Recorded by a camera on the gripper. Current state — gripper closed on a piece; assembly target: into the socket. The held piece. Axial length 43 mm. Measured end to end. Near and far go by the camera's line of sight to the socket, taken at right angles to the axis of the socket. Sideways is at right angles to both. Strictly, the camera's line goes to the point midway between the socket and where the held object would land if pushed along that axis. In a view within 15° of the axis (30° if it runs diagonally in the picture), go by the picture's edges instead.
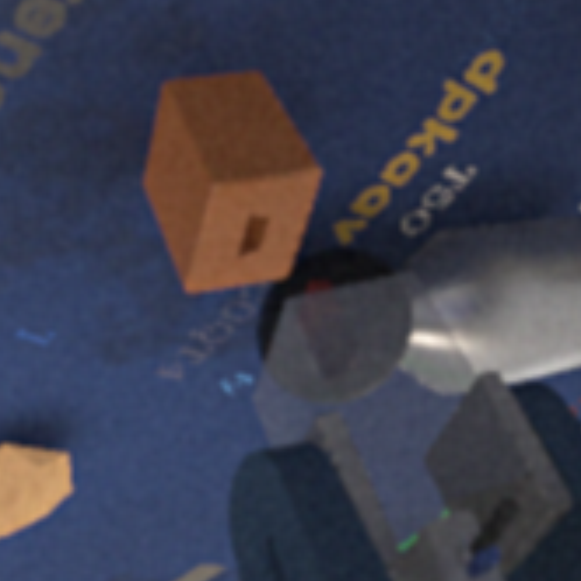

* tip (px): (313, 299)
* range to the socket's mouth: 11.5 cm
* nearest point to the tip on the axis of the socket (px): (286, 302)
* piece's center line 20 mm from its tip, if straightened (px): (386, 451)
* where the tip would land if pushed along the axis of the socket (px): (280, 233)
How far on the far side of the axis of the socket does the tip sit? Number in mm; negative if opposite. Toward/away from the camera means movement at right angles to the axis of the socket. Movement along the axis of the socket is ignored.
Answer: 2.0
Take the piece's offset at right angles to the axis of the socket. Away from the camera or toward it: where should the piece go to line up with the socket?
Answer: Toward it
